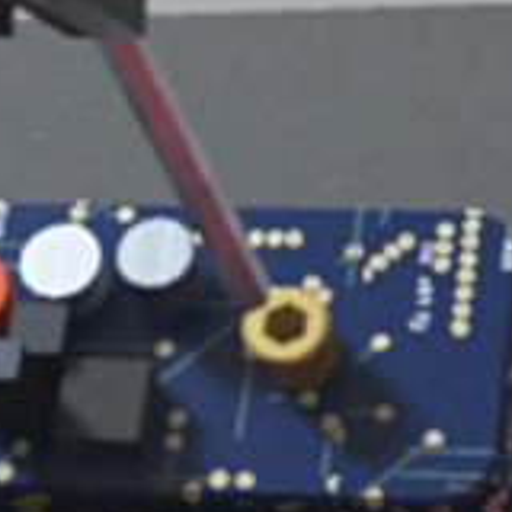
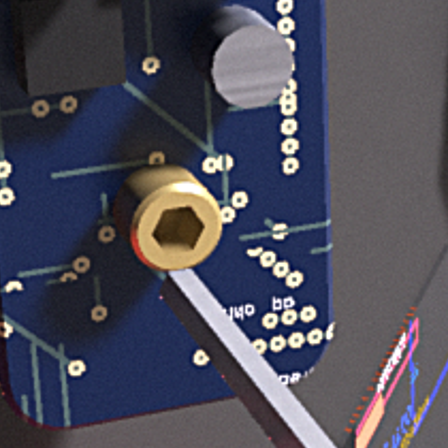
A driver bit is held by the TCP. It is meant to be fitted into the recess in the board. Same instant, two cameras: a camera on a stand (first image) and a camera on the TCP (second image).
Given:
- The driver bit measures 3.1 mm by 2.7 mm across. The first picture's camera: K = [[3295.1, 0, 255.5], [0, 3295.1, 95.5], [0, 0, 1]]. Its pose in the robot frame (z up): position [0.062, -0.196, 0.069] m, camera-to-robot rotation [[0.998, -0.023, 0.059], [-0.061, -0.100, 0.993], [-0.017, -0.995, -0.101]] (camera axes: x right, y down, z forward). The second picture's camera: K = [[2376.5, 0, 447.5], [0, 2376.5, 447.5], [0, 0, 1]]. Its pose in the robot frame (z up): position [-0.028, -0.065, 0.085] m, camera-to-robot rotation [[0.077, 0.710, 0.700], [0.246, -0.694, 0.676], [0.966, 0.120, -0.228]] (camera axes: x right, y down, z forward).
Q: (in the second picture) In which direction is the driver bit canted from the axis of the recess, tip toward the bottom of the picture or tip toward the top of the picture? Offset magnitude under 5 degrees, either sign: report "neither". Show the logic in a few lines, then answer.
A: Tip at (179, 287)
20 mm back along its center line: (268, 401)
If it were straight, that would be at (280, 410)
The difference has a component of 10.9 px toward the top of the picture
At about 14.58 px/mm, that's 10.9 / 14.58 = 0.7 mm
Its rear end leans asin(0.7 / 20) = 2° that way, so its tip points toward the bottom of the picture
Final answer: neither

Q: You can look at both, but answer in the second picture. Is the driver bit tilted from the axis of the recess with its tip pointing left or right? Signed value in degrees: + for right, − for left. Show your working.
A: Tip at (179, 287)
20 mm back along its center line: (268, 401)
If it were straight, that would be at (280, 410)
The difference has a component of 11.2 px left
At about 15.68 px/mm, that's 11.2 / 15.68 = 0.7 mm
Its rear end leans asin(0.7 / 20) = 2° that way, so its tip points right
Final answer: 2

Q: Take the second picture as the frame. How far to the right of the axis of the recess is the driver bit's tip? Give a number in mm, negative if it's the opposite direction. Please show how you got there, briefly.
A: Tip at (179, 287), recess at (178, 230)
Gap along the axis ≈ 10.0 mm
Pushed straight in, it lands at (136, 235)
Its miss has a component of 42.2 px left
Scale that way ≈ 13.54 px/mm
Offset = 42.2 / 13.54 = 3.1 mm
Final answer: -3.1
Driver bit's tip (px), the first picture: (253, 296)
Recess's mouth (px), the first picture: (285, 323)
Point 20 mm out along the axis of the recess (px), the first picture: (233, 191)
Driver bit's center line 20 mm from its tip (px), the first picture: (185, 164)
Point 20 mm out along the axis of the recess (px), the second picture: (272, 339)
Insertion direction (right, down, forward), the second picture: [-0.40, -0.43, 0.81]
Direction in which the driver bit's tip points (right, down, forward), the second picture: [-0.37, -0.40, 0.84]
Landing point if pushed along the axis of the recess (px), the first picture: (278, 359)

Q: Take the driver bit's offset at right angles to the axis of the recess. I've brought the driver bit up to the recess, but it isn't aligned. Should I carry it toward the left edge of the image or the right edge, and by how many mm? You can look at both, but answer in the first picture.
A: The right edge, 1.5 mm

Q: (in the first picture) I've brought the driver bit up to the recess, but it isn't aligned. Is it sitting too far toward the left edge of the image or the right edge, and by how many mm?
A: The left edge, 1.5 mm
